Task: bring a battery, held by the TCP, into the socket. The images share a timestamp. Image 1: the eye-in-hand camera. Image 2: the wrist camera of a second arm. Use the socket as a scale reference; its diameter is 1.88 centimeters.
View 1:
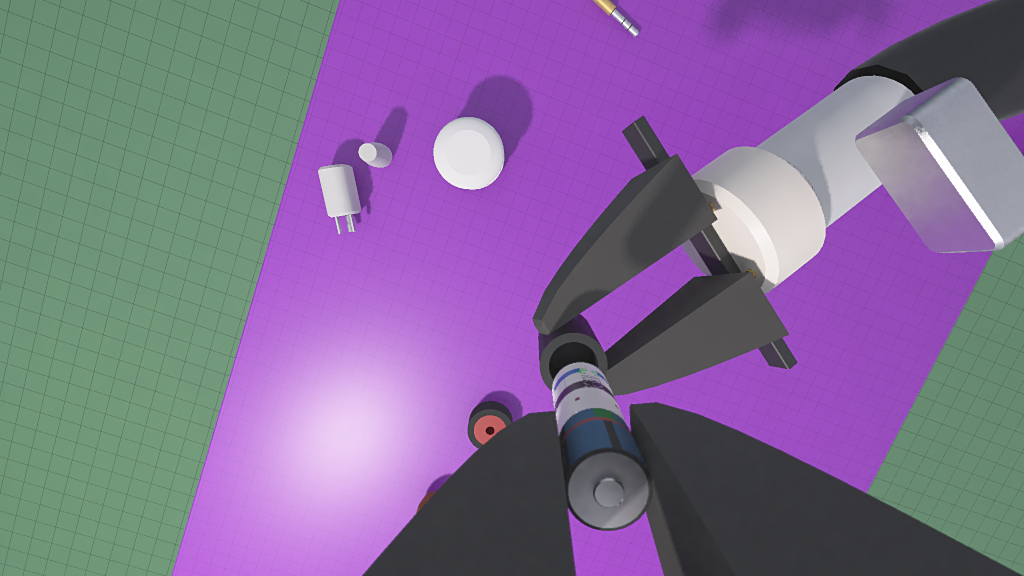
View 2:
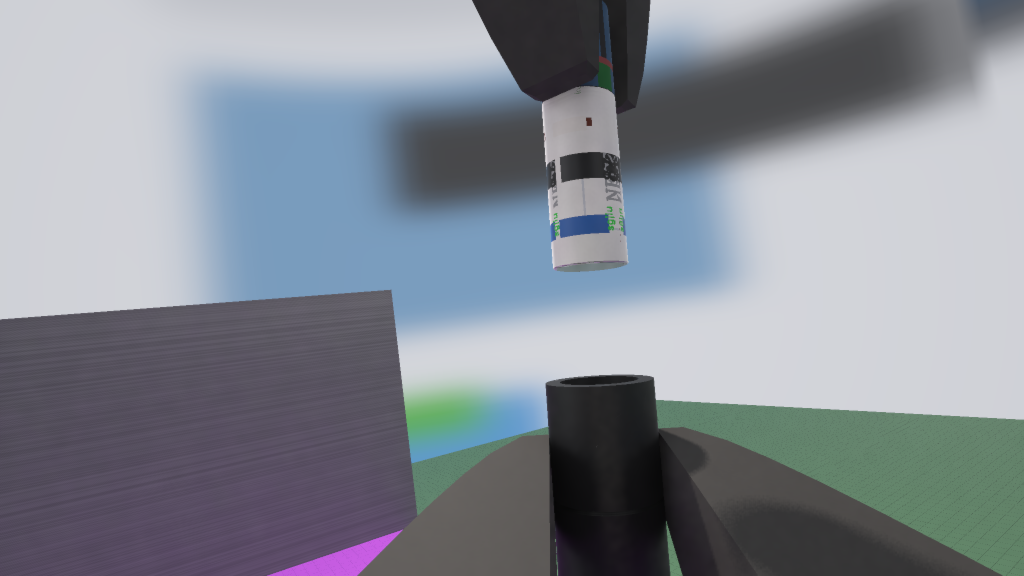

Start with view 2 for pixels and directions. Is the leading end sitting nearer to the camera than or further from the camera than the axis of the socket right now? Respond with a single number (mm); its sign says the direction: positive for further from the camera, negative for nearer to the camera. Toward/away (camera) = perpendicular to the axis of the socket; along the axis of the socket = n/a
0
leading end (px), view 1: [580, 389]
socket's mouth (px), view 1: [573, 366]
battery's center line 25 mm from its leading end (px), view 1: [588, 417]
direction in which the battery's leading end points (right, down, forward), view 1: [0.01, -0.12, 0.99]
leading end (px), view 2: [590, 267]
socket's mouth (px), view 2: [598, 380]
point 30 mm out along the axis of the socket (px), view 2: [589, 256]
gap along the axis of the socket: 27 mm
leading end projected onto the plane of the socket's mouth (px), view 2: [598, 380]
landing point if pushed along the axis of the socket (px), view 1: [573, 366]

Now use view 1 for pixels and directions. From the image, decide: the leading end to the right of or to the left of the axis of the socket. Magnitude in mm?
0 mm
